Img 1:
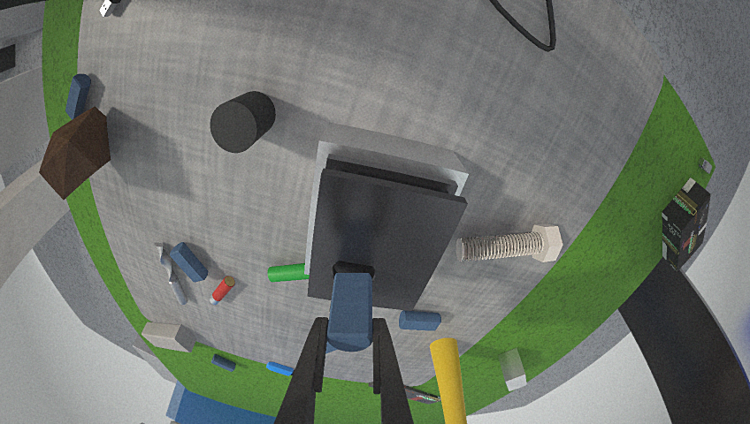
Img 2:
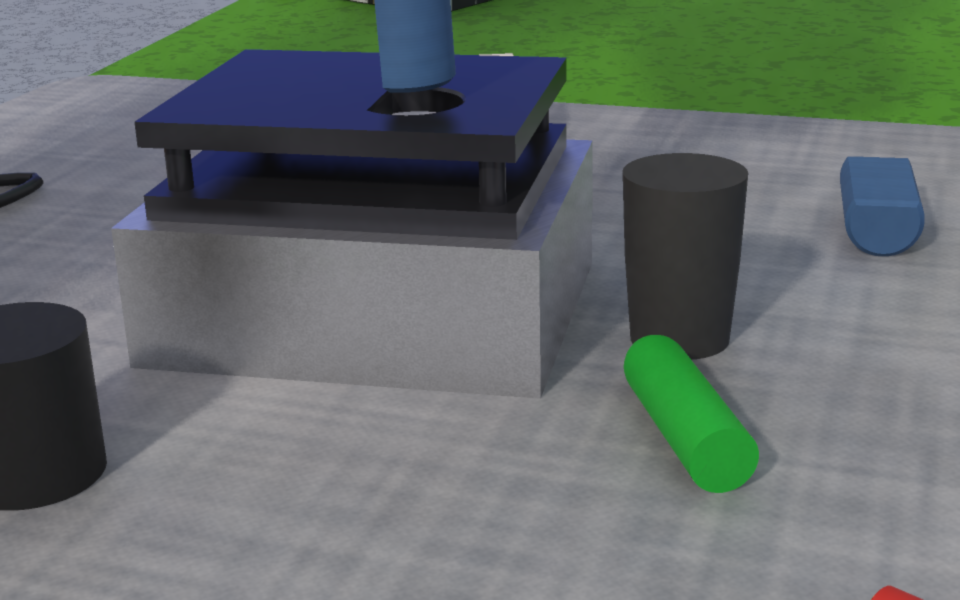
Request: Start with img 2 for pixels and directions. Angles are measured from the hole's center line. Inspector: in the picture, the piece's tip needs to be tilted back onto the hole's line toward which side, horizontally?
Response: Left
